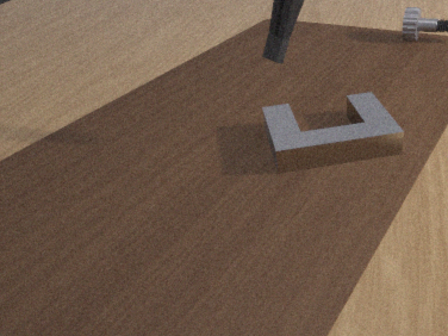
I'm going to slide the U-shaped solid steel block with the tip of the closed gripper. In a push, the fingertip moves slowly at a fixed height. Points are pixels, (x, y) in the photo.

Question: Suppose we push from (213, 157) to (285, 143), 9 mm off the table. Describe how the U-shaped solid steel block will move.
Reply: It slides along with almost no turn.
